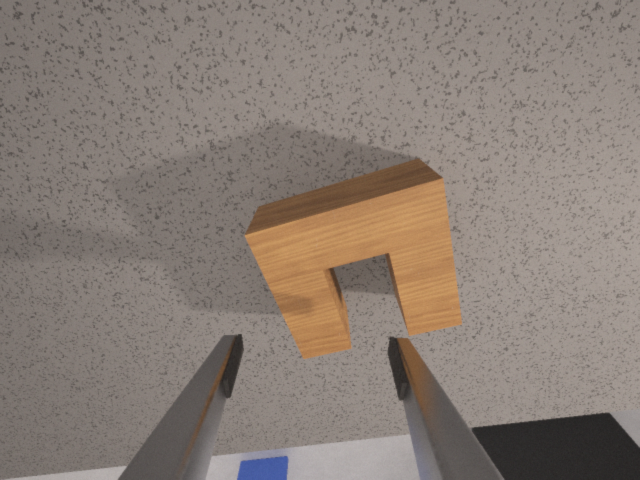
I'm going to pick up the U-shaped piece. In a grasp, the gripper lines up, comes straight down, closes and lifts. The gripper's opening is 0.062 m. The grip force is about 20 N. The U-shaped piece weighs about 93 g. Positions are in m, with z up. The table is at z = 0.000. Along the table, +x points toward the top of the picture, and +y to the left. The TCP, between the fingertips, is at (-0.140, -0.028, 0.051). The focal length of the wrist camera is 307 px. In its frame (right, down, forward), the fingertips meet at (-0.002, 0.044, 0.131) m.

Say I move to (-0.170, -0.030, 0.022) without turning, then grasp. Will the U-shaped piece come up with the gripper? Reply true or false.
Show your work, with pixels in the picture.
Open fingertips: (264, 342) and (375, 344)
Their height above the table: 0.022 m
Way in: clear.
The fingers overlap it by 0.011 m from their tips.
They meet a corner or a slope.
That's too steep for friction to hold.
Answer: false
